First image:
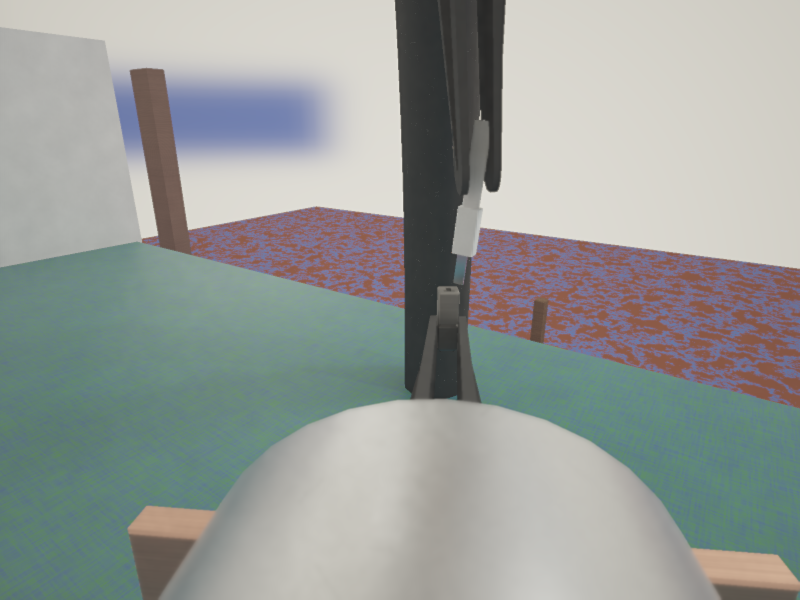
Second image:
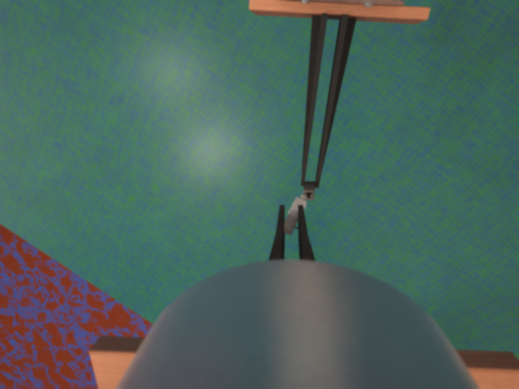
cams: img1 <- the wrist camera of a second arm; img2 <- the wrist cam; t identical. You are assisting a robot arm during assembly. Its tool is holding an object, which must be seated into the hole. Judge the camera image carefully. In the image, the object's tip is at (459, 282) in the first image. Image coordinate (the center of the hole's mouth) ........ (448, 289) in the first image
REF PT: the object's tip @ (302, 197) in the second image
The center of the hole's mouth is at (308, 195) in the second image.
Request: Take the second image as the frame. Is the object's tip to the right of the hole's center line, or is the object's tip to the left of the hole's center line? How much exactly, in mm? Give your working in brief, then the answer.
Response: Tip at (302, 197), hole at (308, 195)
Gap along the axis ≈ 2.1 mm
Pushed straight in, it lands at (302, 196)
Its miss has a component of 5.7 px left
Scale that way ≈ 1.51 px/mm
Offset = 5.7 / 1.51 = 3.8 mm
Answer: 3.8 mm left
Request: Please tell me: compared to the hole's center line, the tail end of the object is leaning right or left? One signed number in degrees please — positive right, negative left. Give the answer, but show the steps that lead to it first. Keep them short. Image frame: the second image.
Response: Tip at (302, 197)
50 mm back along its center line: (288, 227)
If it were straight, that would be at (297, 227)
The difference has a component of 8.9 px left
At about 1.95 px/mm, that's 8.9 / 1.95 = 4.6 mm
Its tail end leans asin(4.6 / 50) = 5° that way, so its tip points right
Answer: -5
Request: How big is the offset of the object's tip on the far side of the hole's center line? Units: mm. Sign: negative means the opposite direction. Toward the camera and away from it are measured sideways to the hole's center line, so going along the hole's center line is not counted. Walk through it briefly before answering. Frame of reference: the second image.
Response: The second image: tip at (302, 197), hole at (308, 195)
The first image: tip at (459, 282), hole at (448, 289)
Let g be the gap along the axis, d the offset away from the second image's camera, and s the offset to the right in the second image
s ≈ -3.8 mm
In the second image it looks 2.2 mm out along the axis: 0.3 g + 0.95 d + 0.03 s = 2.2
In the first image it looks 2.6 mm out along the axis: 0.93 g + 0.36 d = 2.6
Solving: g = 2.1 mm, d = 1.8 mm
Answer: 1.8
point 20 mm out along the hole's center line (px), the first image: (450, 235)
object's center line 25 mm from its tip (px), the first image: (469, 214)
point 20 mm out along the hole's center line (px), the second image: (307, 205)
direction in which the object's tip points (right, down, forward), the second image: [0.27, -0.29, 0.92]
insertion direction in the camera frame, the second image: [0.18, -0.30, 0.94]
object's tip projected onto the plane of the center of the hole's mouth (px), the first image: (459, 288)
